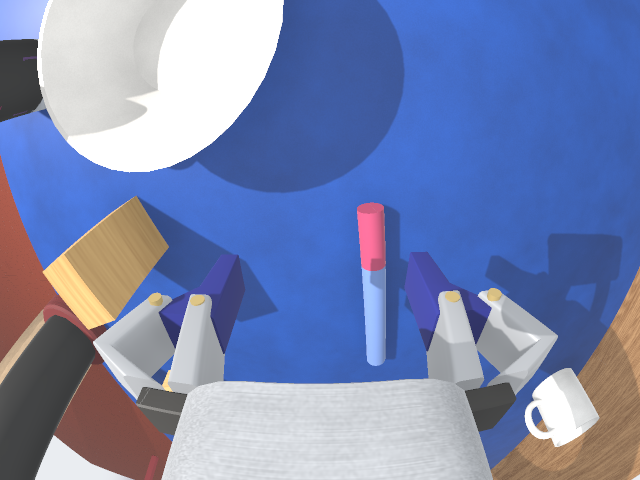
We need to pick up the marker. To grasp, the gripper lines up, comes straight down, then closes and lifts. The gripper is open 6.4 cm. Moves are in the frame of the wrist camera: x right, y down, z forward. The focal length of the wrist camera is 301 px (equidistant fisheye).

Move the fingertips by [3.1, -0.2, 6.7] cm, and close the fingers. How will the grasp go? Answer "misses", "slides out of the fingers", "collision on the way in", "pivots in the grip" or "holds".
misses

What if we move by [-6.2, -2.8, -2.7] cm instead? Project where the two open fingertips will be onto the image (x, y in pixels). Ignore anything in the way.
[75, 199] and [224, 186]

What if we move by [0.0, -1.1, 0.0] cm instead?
[241, 244] and [407, 242]
